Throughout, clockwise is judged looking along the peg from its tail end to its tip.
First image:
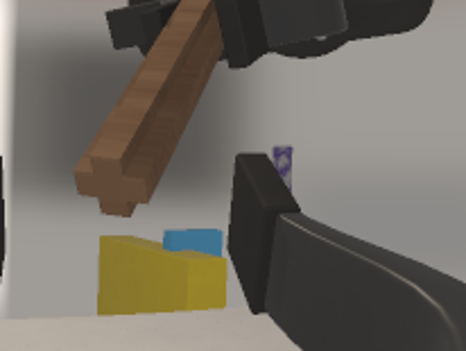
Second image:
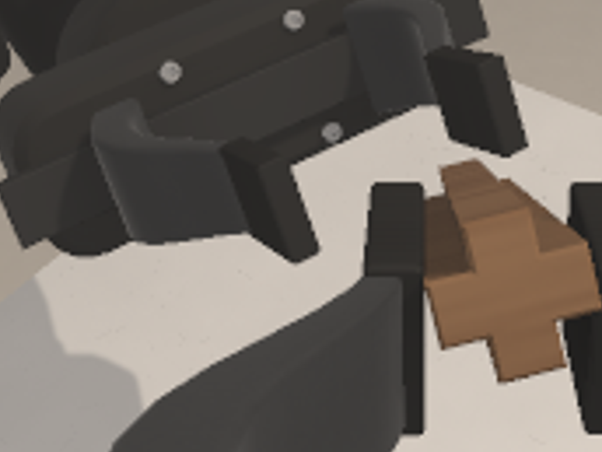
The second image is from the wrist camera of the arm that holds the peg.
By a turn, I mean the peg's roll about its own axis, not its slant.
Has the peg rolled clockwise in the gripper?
No

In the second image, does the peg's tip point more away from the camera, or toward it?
Away

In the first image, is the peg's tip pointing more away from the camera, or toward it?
Toward
